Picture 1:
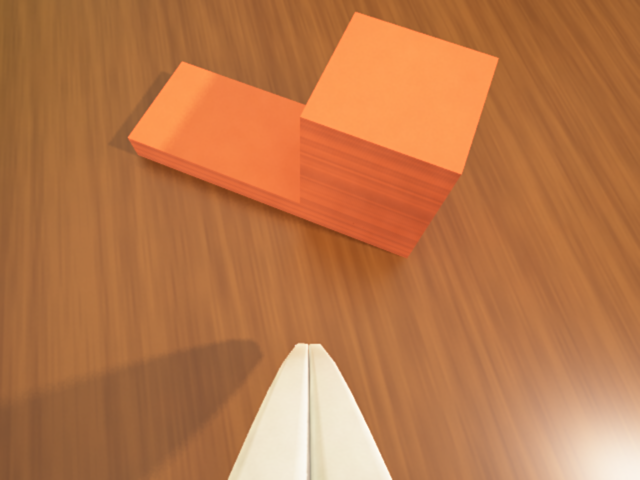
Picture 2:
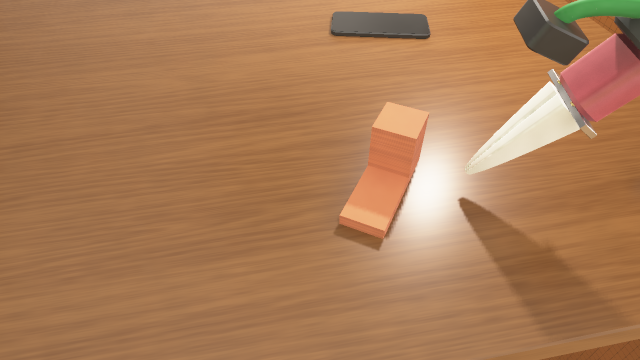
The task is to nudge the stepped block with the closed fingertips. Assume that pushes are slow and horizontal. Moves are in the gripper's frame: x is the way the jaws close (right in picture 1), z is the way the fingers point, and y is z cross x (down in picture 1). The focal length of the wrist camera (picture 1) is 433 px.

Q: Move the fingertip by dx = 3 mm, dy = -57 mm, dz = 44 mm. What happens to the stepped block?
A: It slides, and turns clockwise by about 10° (seen from above).

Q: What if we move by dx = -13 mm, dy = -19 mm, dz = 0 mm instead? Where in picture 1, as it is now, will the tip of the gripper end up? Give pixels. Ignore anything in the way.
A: (268, 295)

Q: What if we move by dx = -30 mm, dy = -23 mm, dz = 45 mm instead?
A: (235, 244)

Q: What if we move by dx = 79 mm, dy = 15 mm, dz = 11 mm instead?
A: (523, 375)
